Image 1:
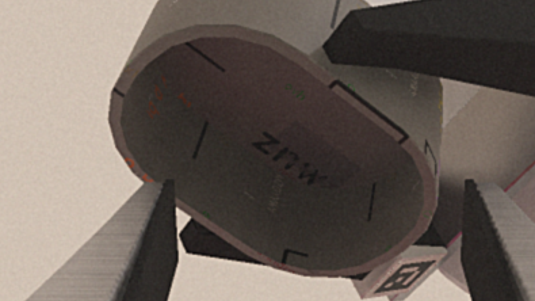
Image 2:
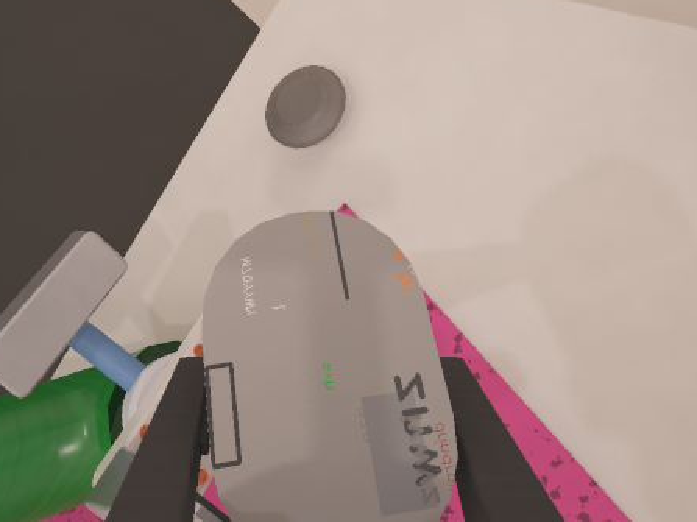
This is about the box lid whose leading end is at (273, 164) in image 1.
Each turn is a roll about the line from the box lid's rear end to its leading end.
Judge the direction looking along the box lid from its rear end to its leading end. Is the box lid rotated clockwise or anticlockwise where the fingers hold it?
anticlockwise

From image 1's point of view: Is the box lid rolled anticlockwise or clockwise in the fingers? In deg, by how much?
8° clockwise

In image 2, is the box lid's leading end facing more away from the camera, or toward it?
away
